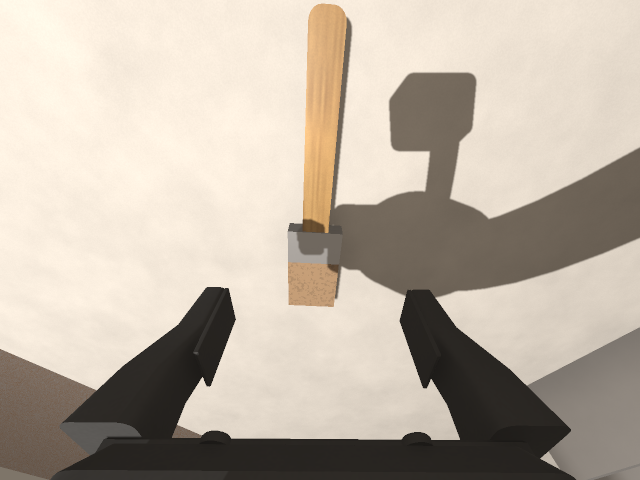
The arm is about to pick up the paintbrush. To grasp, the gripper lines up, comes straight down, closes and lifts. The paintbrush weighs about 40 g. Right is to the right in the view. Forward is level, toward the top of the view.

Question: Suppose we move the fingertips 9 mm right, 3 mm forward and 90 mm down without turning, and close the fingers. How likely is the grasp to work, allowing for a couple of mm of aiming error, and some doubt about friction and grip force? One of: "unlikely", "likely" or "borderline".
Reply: likely

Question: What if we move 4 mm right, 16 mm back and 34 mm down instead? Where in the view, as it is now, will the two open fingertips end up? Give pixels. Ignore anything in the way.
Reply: (264, 278) and (386, 280)

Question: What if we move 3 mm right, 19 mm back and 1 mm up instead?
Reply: (246, 339) and (402, 340)
